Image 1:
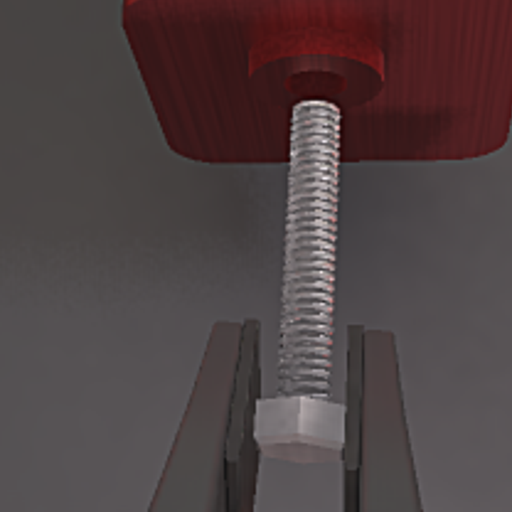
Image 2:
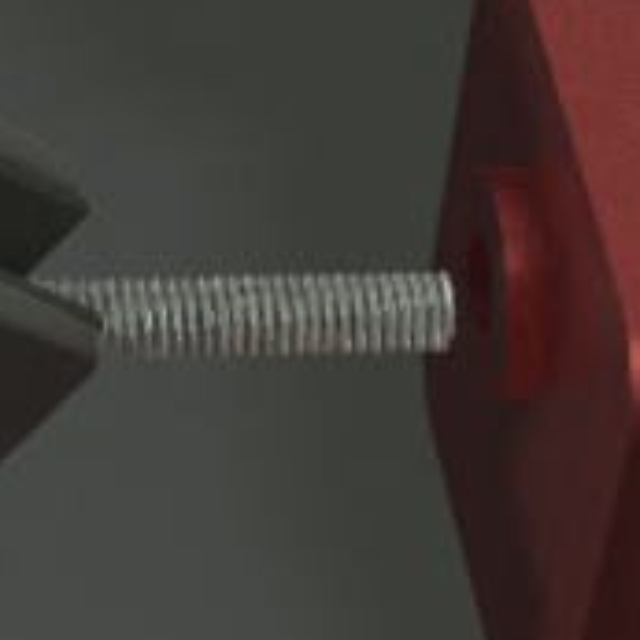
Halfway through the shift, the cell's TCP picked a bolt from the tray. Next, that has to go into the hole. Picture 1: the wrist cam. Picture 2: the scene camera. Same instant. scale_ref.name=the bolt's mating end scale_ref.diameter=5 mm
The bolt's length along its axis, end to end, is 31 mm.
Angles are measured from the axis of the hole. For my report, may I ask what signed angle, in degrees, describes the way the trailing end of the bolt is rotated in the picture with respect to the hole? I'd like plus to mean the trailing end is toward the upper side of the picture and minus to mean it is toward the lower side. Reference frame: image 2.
+4°

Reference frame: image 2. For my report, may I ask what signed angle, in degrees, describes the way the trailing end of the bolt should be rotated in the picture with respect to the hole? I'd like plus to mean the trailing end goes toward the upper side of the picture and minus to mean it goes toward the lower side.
-4°

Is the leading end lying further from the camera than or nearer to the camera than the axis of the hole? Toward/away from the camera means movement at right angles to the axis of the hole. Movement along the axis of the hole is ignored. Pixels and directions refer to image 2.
Further

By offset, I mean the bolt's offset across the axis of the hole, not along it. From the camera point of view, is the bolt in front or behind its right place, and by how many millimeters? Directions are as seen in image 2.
Behind, 2 mm

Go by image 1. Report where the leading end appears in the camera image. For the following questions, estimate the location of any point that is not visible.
(316, 110)

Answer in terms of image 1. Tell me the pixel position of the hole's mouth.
(315, 84)

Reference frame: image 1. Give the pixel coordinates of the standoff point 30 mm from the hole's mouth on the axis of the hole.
(319, 412)

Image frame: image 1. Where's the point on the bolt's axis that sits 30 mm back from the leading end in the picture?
(301, 438)

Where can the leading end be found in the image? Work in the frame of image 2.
(446, 312)

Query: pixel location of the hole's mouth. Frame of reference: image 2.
(480, 285)

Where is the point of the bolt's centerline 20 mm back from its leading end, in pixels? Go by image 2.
(120, 317)

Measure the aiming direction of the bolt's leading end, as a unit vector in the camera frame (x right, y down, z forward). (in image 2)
[0.99, -0.04, 0.13]

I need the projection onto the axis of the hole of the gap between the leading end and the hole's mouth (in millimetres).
2 mm

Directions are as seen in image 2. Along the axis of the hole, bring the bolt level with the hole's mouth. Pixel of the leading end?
(475, 309)

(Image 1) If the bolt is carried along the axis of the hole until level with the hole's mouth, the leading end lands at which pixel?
(316, 93)

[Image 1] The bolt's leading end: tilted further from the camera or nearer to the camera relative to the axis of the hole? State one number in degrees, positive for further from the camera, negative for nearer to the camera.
2

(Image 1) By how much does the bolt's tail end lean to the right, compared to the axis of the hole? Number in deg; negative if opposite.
-3
